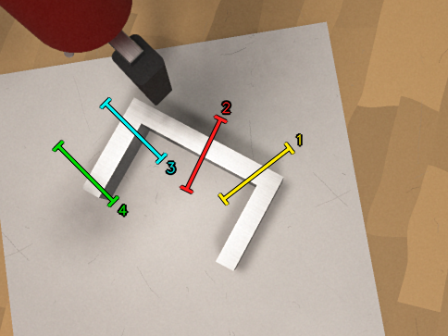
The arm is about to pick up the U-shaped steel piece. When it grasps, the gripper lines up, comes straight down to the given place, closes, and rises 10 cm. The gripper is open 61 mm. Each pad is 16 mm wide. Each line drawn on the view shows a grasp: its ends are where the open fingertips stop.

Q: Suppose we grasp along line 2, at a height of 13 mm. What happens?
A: It's held firmly, and lifts cleanly.
